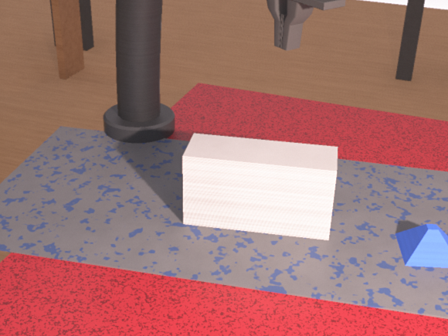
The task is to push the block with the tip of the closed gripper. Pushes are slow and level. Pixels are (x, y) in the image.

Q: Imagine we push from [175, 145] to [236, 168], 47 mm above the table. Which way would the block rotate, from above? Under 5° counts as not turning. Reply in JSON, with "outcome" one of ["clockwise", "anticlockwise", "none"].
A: {"outcome": "anticlockwise"}
